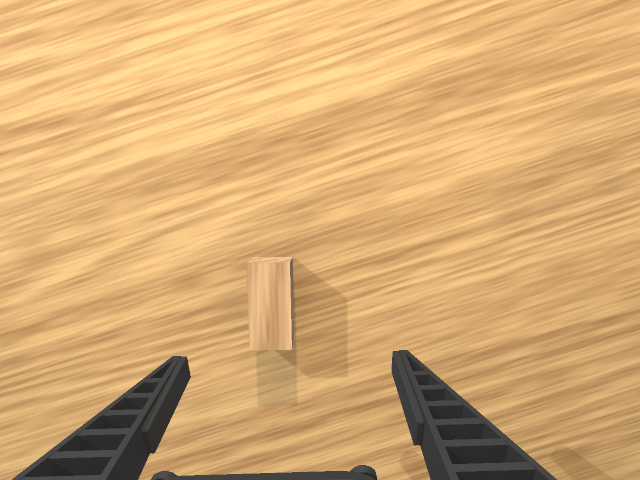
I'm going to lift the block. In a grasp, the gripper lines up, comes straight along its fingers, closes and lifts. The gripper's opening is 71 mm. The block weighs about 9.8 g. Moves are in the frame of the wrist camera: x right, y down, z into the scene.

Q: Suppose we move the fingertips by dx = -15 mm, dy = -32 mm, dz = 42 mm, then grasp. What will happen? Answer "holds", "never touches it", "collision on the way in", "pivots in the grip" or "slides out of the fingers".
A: holds
